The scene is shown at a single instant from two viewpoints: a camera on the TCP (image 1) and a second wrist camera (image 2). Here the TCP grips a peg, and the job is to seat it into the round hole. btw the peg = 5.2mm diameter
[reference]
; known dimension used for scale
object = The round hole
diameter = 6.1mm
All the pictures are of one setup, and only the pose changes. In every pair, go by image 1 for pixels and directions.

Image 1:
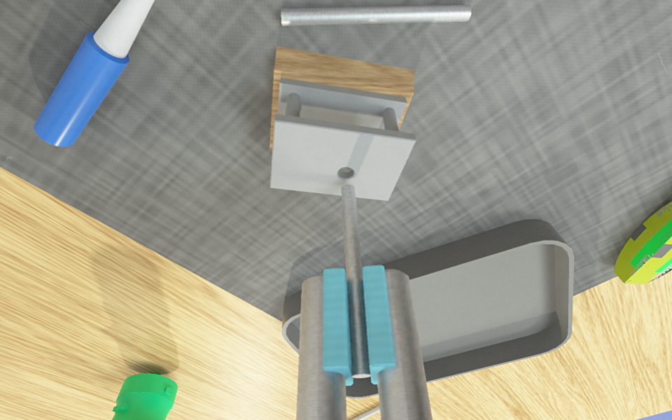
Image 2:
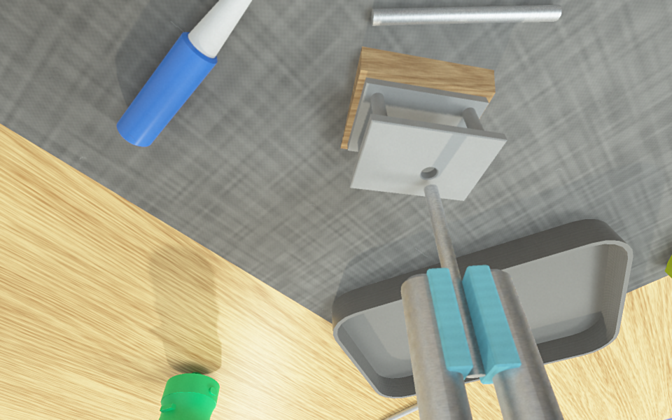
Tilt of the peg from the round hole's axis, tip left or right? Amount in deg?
left, 0.8 deg
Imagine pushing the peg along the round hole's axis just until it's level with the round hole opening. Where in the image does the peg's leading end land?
[347, 181]
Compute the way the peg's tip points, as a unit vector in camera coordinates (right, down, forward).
[-0.04, -0.82, 0.57]
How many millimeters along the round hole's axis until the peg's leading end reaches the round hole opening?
3.4 mm

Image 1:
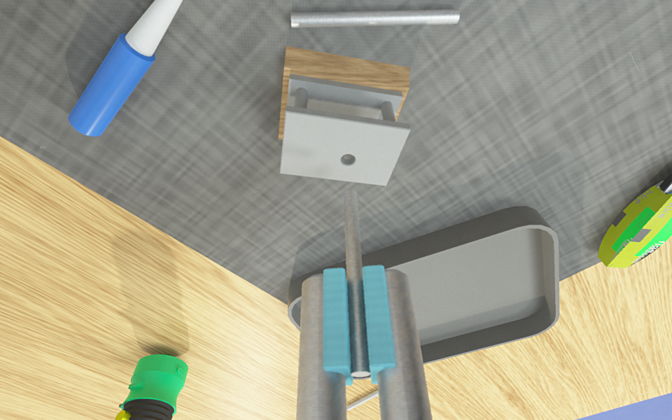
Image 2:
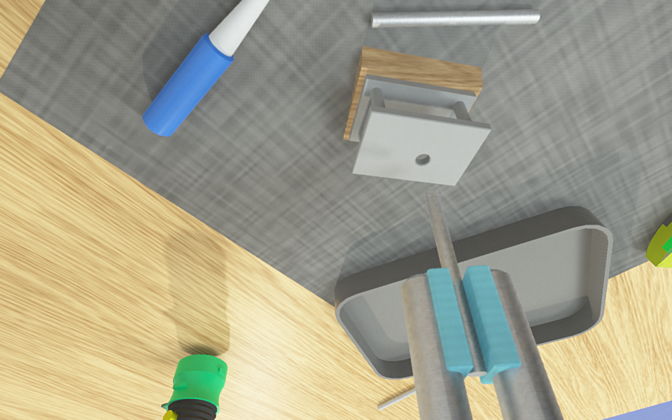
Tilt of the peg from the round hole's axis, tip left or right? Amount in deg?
0.0 deg
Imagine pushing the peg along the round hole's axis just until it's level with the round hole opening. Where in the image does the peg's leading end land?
[347, 160]
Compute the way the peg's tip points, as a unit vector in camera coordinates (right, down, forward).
[-0.02, -0.77, 0.63]
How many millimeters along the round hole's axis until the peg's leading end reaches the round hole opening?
18.5 mm

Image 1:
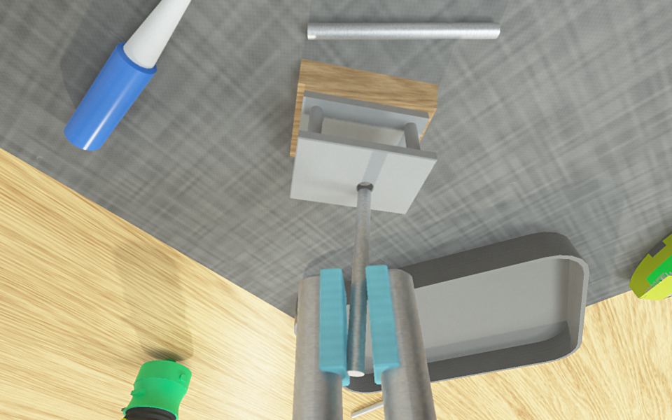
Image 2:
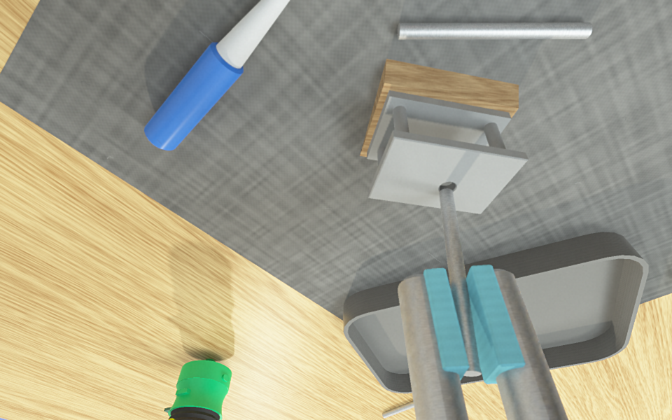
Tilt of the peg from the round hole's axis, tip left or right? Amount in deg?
right, 3.4 deg
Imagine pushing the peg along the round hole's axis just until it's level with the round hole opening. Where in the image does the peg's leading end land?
[364, 192]
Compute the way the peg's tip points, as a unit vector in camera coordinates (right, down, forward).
[0.09, -0.77, 0.63]
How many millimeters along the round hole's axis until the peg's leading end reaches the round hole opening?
0.3 mm
